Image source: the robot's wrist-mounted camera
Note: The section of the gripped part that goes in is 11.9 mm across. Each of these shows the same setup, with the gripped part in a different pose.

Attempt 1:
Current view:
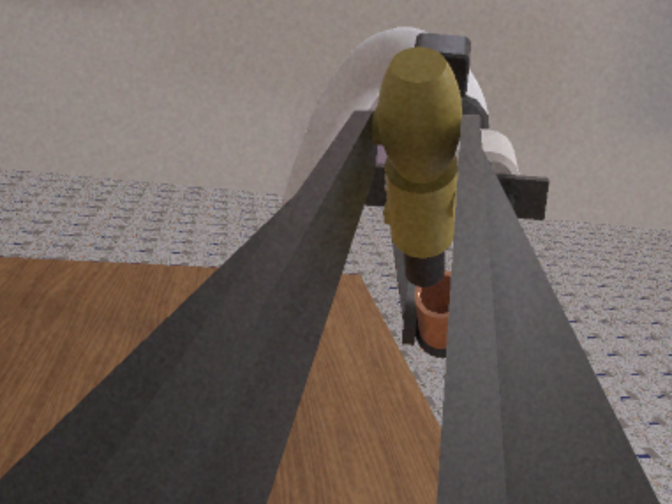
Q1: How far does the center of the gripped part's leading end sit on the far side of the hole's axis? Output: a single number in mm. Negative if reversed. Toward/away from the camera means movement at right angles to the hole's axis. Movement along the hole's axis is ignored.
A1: -2.9
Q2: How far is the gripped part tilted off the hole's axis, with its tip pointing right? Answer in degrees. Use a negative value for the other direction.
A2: -2
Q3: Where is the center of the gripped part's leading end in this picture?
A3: (424, 269)

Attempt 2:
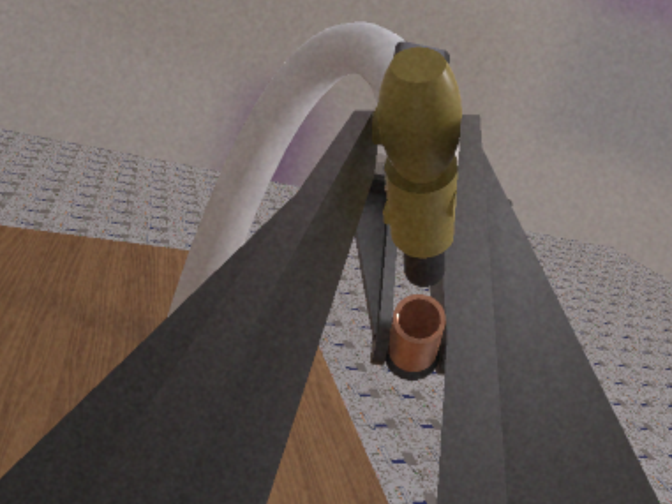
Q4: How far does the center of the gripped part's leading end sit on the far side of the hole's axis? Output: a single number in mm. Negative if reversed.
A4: 1.8
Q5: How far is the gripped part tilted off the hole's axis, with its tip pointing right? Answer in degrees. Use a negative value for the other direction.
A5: 7
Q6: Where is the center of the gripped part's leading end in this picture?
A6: (424, 269)

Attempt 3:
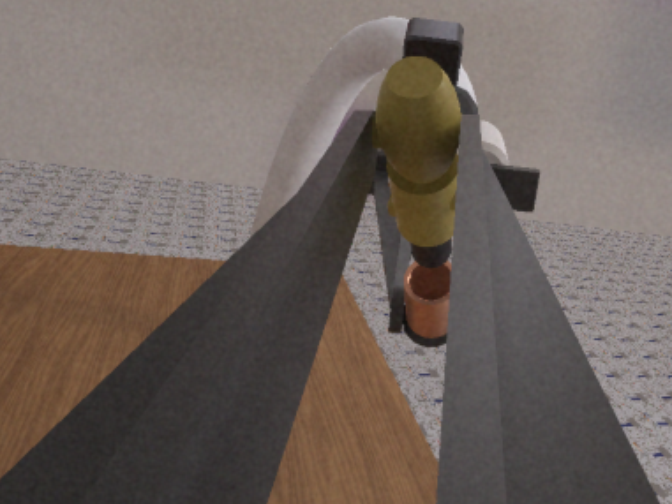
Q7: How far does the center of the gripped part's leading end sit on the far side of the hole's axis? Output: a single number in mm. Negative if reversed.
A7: 4.1
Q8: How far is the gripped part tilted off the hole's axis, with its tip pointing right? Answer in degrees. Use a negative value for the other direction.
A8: 2
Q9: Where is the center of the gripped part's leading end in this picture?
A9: (431, 250)
